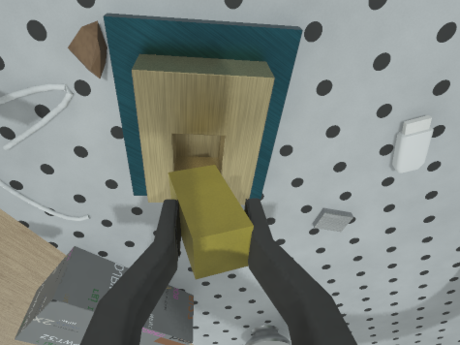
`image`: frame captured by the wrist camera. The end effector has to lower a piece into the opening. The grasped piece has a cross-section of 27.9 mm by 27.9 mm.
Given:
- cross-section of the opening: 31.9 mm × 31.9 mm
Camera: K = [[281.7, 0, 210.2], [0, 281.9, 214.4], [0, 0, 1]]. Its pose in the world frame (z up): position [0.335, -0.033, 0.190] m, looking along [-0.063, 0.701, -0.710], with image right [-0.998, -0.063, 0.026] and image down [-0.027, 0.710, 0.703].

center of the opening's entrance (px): (198, 157)
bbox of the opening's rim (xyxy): [172, 134, 225, 178]
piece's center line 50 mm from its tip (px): (219, 245)
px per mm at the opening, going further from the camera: 1.3
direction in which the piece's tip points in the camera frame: [-0.30, -0.62, 0.73]
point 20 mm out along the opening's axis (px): (197, 176)
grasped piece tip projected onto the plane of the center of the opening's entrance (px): (193, 167)
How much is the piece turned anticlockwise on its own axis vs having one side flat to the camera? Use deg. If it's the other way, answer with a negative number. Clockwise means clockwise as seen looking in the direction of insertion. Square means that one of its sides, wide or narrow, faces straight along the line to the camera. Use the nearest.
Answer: -18
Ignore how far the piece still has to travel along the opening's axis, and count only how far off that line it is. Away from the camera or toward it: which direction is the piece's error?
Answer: Away from the camera.
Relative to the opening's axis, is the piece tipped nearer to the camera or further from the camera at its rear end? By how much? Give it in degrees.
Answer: nearer, 5°
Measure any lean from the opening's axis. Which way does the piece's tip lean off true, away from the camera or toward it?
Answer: Away
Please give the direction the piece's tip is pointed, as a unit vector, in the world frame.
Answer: [0.27, 0.09, -0.96]
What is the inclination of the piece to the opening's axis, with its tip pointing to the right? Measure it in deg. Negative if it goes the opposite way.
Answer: -16
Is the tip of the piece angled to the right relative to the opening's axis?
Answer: no
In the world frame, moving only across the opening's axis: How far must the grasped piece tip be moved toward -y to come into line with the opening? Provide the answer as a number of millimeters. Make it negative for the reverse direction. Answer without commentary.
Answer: +8
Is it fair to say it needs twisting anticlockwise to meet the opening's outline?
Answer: No
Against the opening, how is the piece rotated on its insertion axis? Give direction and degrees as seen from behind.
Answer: Anticlockwise 3°
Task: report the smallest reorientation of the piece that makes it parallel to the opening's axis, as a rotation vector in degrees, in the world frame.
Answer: [-5, 16, 0]
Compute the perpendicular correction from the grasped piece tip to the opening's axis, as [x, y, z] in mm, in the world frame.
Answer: [-2.7, -7.8, 0.0]
